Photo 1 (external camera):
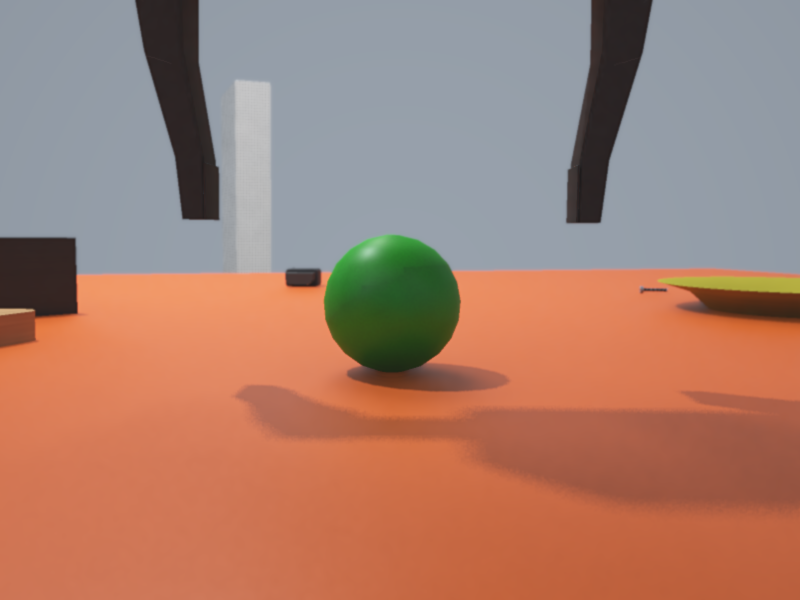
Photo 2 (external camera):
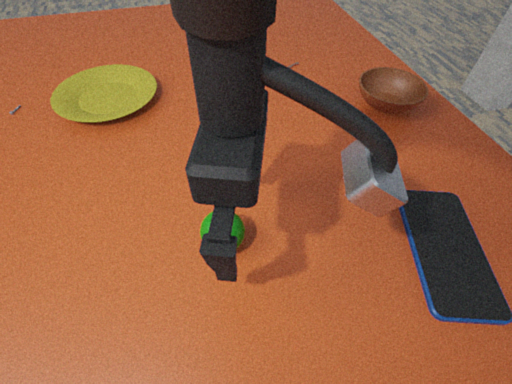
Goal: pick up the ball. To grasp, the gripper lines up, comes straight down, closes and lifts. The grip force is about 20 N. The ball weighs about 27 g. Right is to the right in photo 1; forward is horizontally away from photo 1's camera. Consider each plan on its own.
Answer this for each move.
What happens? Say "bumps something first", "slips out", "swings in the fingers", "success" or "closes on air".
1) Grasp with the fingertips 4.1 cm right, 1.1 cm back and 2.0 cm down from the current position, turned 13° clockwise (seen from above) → bumps something first
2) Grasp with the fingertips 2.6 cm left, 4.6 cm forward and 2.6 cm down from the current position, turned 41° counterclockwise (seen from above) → closes on air
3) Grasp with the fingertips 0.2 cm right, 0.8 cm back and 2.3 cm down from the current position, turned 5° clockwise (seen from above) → slips out
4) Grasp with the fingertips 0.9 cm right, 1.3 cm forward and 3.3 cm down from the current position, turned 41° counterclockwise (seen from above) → success
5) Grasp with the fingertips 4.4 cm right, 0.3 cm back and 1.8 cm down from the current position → bumps something first
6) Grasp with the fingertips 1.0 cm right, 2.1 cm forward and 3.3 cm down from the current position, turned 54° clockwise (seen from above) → success
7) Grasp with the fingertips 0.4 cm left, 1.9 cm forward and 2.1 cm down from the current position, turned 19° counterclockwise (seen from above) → success
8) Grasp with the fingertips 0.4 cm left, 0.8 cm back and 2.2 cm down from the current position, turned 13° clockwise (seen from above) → slips out
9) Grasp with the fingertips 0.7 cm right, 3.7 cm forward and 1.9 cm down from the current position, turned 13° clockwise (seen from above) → slips out
